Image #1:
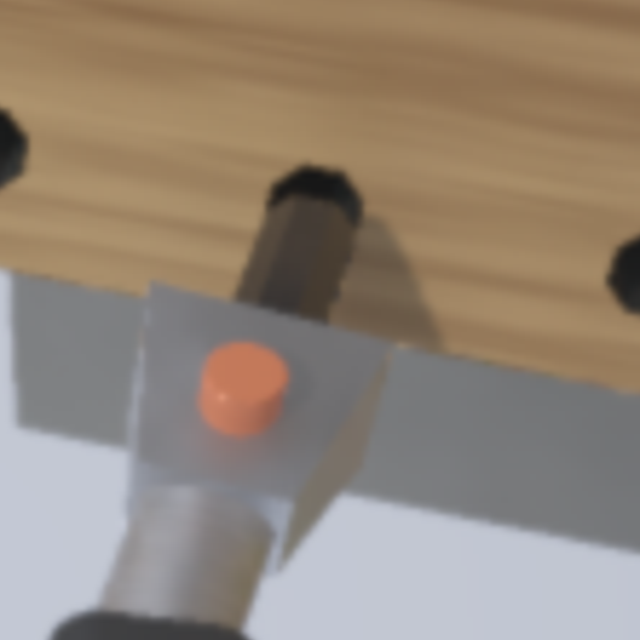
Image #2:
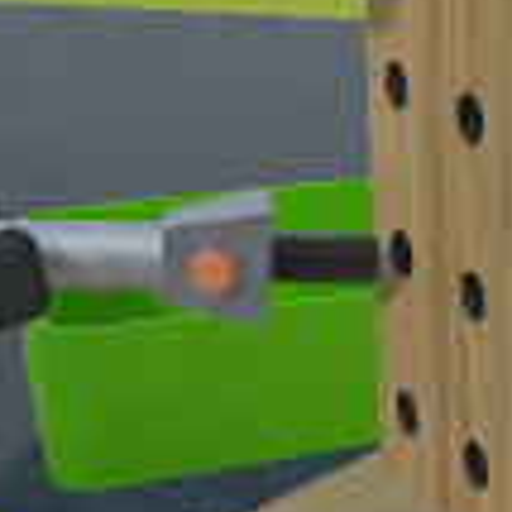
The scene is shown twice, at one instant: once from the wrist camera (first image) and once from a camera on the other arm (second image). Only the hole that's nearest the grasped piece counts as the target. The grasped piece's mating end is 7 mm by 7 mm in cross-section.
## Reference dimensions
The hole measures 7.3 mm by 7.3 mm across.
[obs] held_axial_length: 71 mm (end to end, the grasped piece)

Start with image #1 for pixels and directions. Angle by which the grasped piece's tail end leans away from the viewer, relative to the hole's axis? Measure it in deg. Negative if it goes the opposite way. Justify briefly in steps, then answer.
If it were straight, the grasped piece would be seen about 25° from end-on
It's seen about 44° from end-on
Its tail end leans 44 - 25 = 19° away from the viewer, so its tip points toward the viewer
So: +19
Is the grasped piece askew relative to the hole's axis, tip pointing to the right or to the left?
Right
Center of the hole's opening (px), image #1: (313, 209)
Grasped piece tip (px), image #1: (309, 232)
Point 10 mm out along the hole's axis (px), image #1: (303, 265)
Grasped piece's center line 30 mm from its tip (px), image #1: (205, 519)
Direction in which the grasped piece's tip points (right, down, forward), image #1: [0.35, -0.77, 0.54]
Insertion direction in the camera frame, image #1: [0.24, -0.56, 0.80]
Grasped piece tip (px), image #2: (376, 258)
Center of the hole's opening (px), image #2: (401, 253)
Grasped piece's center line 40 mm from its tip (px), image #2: (87, 255)
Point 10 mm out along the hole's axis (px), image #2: (339, 265)
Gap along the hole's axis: 4.2 mm
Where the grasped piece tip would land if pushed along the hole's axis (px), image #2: (402, 253)
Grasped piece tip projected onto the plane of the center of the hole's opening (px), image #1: (314, 209)
